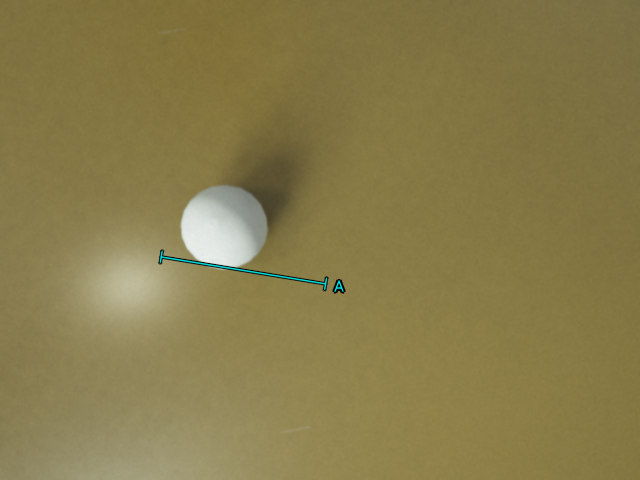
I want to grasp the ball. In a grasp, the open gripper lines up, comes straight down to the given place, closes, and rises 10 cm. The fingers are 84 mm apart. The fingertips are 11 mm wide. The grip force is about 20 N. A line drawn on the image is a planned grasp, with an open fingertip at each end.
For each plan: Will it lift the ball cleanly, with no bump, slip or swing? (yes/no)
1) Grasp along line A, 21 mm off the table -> no
